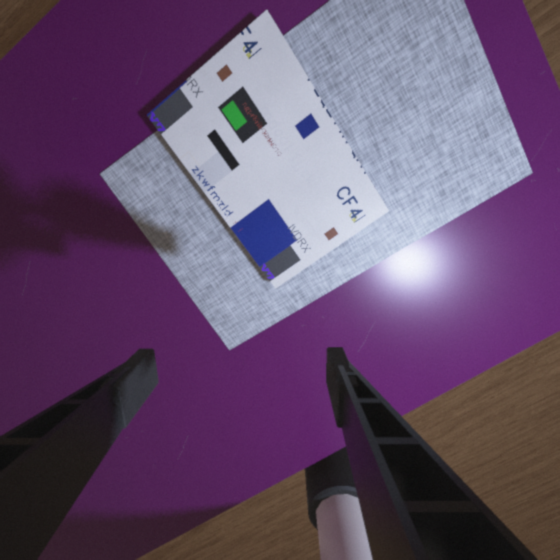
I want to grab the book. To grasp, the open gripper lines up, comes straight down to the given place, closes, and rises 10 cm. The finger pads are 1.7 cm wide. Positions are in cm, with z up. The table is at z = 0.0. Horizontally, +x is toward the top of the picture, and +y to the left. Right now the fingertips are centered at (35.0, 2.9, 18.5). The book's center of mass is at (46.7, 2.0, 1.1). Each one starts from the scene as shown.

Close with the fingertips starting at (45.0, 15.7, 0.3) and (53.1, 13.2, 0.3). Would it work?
No

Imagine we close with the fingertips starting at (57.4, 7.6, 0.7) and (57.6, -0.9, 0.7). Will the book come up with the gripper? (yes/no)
no

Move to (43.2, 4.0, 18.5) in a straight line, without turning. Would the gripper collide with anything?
No
